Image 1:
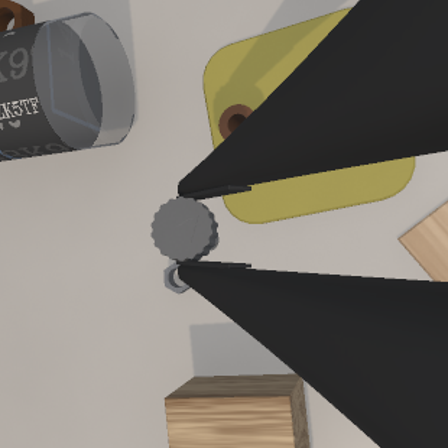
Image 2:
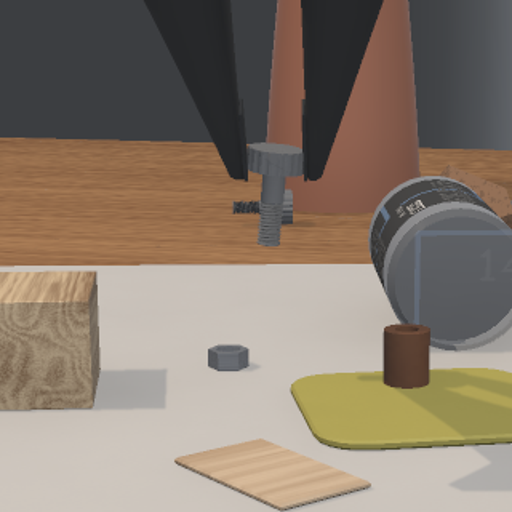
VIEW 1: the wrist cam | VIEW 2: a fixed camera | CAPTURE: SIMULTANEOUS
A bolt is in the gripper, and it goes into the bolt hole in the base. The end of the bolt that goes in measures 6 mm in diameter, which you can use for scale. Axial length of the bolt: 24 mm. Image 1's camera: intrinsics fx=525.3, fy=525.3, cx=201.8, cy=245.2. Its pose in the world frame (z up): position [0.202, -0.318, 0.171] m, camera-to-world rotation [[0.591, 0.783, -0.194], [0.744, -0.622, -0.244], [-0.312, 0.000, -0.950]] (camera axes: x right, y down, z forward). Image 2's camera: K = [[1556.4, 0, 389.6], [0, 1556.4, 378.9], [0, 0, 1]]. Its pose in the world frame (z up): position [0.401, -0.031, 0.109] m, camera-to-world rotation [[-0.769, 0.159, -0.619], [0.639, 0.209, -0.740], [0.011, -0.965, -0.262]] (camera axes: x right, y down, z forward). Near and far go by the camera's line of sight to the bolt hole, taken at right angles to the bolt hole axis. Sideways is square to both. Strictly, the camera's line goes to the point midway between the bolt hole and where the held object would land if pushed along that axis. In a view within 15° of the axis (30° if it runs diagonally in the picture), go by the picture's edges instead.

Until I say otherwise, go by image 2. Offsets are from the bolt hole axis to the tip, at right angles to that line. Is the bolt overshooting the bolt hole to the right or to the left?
left

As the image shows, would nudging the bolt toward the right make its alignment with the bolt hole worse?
No

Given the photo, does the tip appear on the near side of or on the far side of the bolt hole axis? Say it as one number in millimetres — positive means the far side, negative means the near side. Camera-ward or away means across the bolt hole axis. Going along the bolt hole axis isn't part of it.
3

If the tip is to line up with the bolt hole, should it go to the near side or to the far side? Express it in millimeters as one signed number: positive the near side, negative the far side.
3

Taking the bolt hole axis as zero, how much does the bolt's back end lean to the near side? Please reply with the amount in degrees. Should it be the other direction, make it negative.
3

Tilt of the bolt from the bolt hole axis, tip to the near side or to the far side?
far side

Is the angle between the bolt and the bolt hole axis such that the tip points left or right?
left
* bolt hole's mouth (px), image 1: [237, 124]
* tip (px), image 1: [208, 240]
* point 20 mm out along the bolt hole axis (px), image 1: [218, 107]
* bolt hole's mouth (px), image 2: [406, 329]
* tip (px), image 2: [268, 243]
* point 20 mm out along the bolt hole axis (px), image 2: [408, 252]
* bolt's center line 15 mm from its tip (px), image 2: [273, 185]
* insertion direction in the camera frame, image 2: [-0.01, 0.97, 0.26]
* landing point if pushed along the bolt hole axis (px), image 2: [268, 326]
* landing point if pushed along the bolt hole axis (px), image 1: [229, 241]
